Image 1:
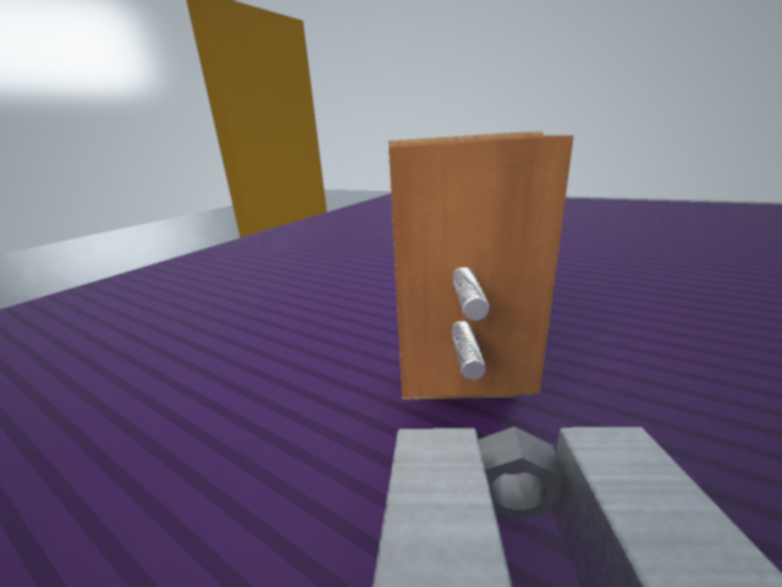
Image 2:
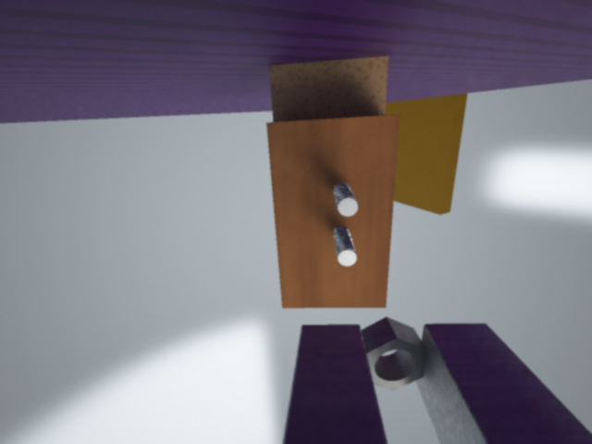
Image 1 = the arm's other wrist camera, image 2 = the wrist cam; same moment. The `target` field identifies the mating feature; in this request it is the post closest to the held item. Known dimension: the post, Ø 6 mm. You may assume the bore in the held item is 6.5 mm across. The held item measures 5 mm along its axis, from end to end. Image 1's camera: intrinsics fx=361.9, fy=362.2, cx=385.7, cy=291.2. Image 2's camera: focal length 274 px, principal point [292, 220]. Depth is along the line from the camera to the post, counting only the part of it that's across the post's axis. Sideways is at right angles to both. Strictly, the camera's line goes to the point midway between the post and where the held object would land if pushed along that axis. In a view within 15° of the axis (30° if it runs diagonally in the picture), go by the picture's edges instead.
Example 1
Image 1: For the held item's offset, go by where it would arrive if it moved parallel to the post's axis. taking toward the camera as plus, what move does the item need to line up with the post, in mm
+3 mm
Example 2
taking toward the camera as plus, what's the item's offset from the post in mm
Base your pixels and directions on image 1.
-3 mm
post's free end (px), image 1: [476, 309]
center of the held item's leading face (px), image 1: [511, 456]
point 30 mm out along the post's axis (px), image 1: [513, 399]
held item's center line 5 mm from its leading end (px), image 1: [518, 490]
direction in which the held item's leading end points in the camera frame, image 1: [0.14, -0.40, 0.90]
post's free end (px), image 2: [347, 258]
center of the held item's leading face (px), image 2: [384, 341]
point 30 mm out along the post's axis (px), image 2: [364, 327]
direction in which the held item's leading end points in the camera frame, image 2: [-0.02, -0.34, 0.94]
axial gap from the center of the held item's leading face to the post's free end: 3.7 cm
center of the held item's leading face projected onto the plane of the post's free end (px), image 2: [354, 247]
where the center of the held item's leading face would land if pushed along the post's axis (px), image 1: [466, 323]
